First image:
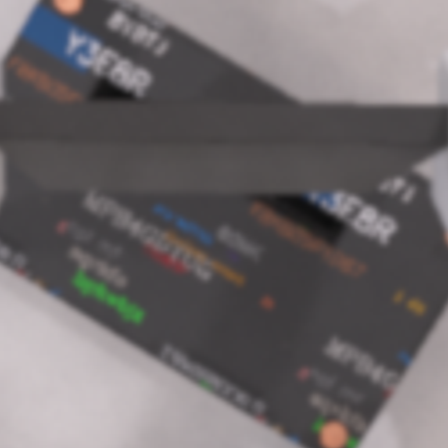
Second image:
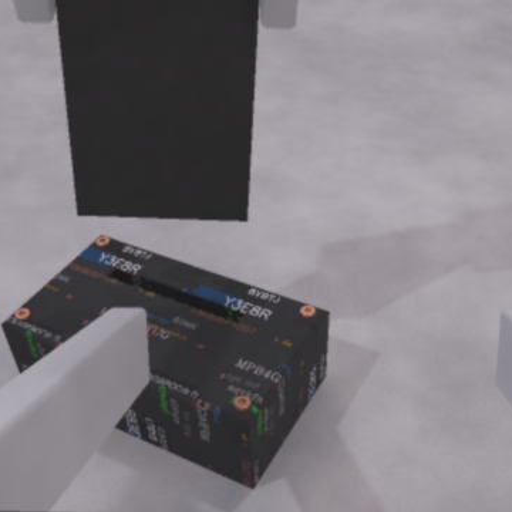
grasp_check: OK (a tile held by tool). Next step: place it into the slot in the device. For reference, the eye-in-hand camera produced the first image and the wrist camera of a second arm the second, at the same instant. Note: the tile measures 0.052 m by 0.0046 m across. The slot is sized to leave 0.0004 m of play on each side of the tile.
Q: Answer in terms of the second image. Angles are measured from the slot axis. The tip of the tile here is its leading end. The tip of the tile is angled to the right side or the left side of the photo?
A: It is angled to the left side.
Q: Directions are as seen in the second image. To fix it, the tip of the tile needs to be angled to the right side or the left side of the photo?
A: It needs to be angled to the right side.
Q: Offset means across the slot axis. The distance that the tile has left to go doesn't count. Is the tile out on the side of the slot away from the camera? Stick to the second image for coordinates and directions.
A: No
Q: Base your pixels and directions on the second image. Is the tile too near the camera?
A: Yes
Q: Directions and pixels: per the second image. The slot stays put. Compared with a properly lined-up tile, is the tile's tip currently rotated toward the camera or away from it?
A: The tip is rotated 7° toward the camera.
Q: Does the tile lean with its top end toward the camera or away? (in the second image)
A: away
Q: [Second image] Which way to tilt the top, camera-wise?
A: Toward the camera.
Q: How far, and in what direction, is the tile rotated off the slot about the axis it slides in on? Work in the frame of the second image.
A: 31 degrees counterclockwise
